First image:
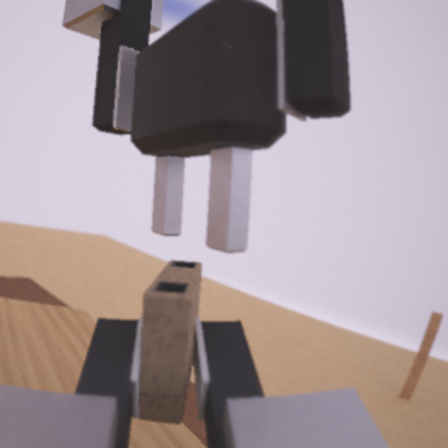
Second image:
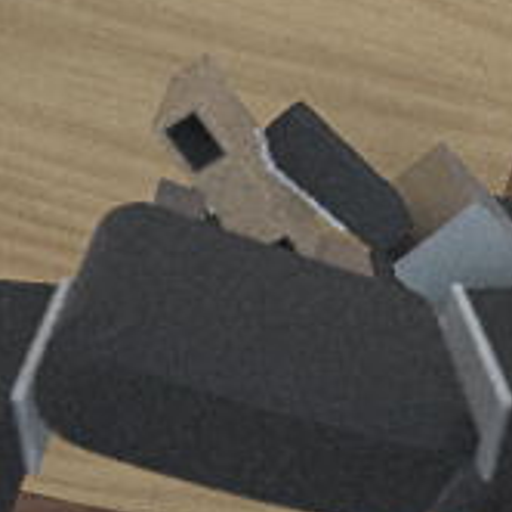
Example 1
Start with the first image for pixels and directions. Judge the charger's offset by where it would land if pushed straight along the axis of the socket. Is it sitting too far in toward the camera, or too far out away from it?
Too far in toward the camera
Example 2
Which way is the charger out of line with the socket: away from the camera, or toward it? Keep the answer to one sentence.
It is out of line toward the camera.
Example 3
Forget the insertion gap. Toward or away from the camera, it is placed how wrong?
Too much toward the camera
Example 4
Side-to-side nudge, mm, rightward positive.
-2.1 mm
